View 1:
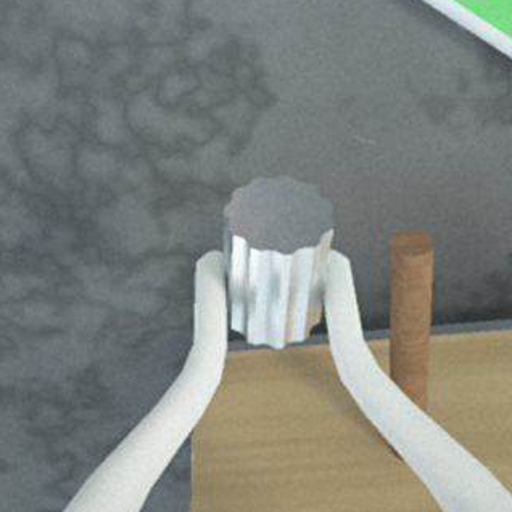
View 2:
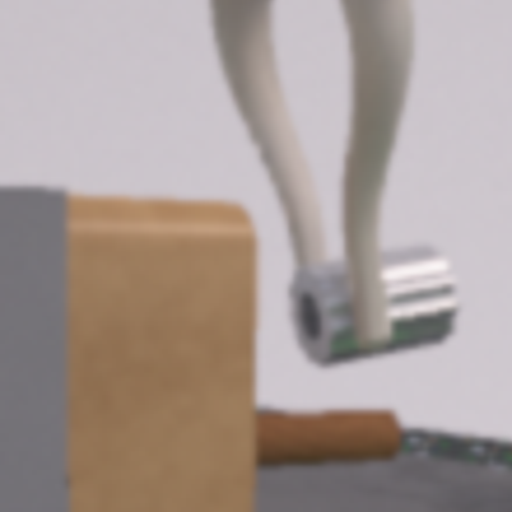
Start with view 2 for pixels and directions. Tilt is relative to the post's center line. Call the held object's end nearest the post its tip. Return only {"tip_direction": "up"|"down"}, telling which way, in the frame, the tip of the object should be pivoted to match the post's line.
{"tip_direction": "up"}
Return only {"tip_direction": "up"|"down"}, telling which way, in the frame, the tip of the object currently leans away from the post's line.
{"tip_direction": "down"}
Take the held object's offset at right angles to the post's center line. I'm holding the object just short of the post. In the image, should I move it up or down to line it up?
down
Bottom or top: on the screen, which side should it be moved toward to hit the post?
bottom
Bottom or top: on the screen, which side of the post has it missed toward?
top
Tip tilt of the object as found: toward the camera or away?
As found, the tip is tilted 7° away from the camera.
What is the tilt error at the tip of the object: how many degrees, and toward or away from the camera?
7° away from the camera
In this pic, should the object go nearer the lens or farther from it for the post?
Nearer
